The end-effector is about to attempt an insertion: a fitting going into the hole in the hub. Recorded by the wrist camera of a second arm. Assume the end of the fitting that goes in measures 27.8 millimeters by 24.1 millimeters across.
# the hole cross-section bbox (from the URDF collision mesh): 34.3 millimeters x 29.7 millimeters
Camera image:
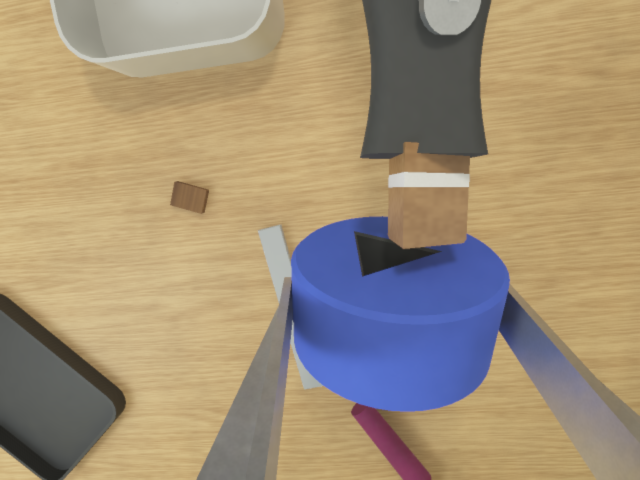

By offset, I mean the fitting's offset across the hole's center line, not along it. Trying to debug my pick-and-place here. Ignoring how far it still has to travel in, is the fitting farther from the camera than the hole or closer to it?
Closer

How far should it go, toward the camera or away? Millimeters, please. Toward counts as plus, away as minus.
-14.2 mm

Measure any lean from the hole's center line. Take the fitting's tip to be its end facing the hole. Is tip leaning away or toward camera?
toward

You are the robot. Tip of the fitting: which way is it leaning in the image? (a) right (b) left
a

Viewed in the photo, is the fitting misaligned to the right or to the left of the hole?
Right

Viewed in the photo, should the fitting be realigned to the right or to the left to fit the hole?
Left
